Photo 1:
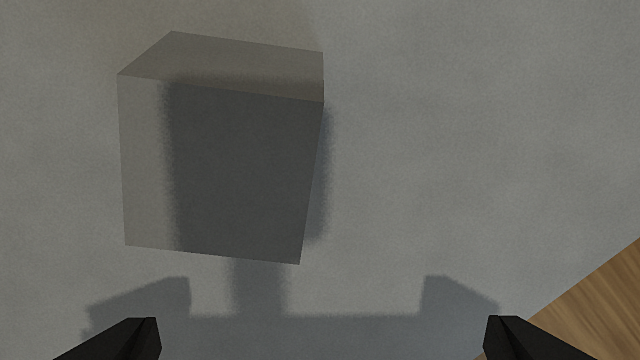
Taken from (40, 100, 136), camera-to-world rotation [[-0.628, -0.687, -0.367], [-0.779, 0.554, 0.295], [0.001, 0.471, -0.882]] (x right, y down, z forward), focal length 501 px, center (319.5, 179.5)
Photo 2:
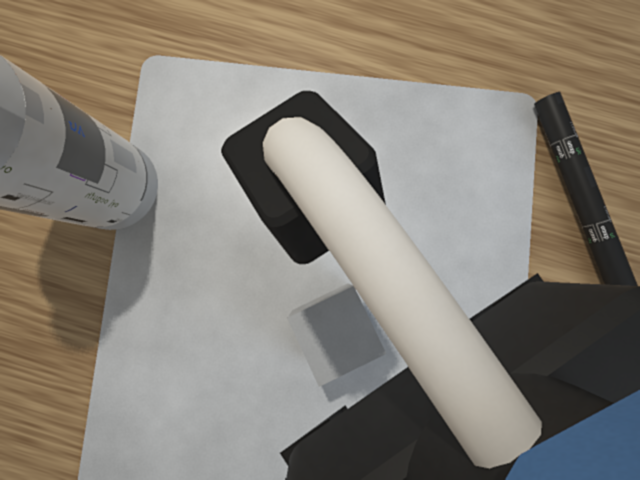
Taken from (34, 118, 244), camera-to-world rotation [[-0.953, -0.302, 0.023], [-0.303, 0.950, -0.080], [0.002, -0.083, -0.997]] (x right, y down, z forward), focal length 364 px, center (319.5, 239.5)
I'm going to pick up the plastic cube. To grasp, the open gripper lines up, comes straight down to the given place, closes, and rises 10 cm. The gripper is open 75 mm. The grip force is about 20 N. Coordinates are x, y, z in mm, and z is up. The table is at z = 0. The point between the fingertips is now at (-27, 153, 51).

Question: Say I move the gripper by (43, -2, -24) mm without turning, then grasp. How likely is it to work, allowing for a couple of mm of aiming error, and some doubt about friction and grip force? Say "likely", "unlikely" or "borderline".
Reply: likely
